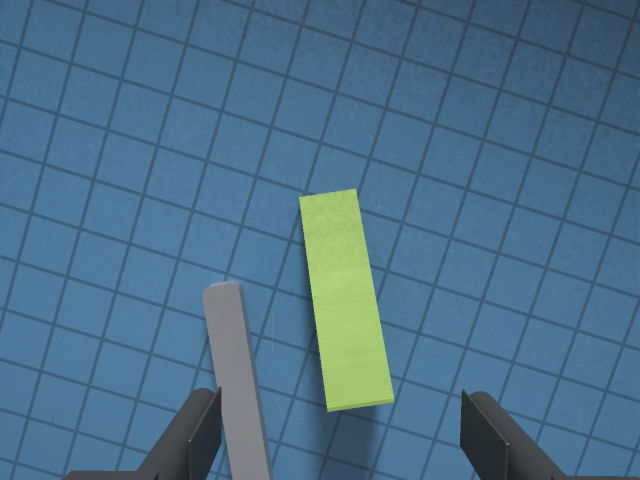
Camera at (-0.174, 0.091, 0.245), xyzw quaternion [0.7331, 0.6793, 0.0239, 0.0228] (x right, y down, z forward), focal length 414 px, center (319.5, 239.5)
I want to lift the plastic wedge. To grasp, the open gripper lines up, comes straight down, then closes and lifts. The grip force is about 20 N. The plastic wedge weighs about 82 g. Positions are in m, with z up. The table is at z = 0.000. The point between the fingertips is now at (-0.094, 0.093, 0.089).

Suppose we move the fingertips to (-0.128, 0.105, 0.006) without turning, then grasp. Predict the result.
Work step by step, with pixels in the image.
Open fingertips: (270, 287) and (429, 289)
Their height above the table: 0.006 m
Way in: clear.
The fingers overlap it by 0.026 m from their tips.
Width at the pads: 0.035 m
Once gripped, the pads press on it head-on.
Weight: about 82 g
Center of mass: (346, 315), 0.013 m horizontally from the middle of where it's gripped
The pads can hold that.
Answer: It's held firmly, and lifts cleanly.
